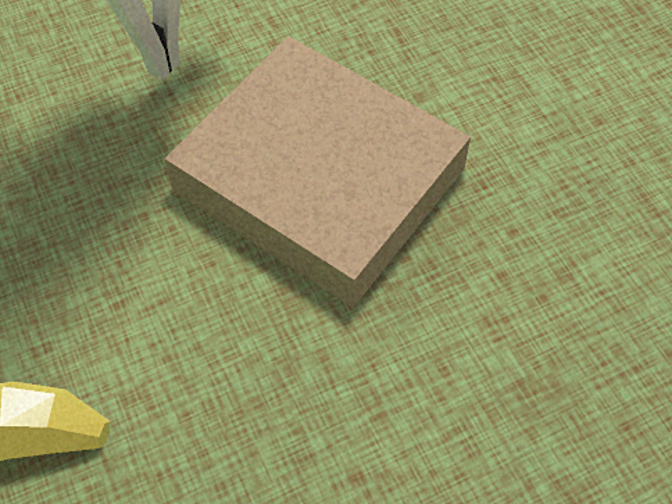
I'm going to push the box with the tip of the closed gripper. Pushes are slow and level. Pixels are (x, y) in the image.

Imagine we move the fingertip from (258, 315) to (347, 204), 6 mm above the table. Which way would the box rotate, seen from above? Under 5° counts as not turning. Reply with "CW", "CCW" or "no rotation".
CCW
